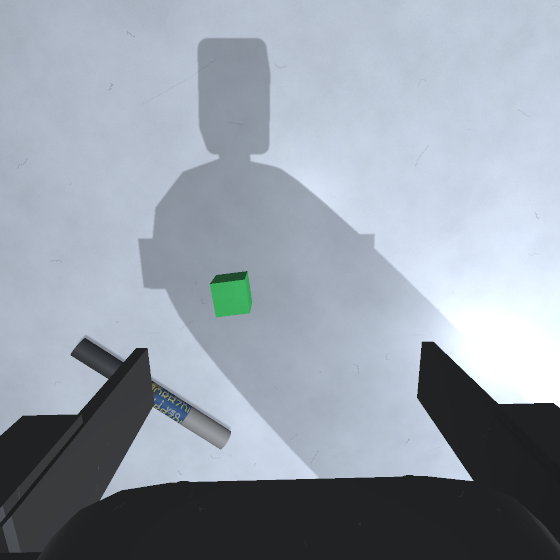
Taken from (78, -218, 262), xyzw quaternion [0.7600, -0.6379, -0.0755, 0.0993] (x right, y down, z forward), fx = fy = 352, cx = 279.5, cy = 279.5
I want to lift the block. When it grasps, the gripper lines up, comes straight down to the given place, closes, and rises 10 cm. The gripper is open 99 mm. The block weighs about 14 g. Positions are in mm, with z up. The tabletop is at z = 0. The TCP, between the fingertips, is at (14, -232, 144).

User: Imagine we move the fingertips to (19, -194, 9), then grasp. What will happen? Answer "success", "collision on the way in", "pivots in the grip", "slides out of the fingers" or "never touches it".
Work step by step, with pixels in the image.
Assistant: Open fingertips: (163, 267) and (298, 264)
Their height above the table: 9 mm
Way in: clear.
The fingers overlap it by 18 mm from their tips.
Width at the pads: 24 mm
Once gripped, the pads press on it head-on.
Weight: about 14 g
Center of mass: (232, 293), 12 mm horizontally from the middle of where it's gripped
The pads can hold that.
Answer: success
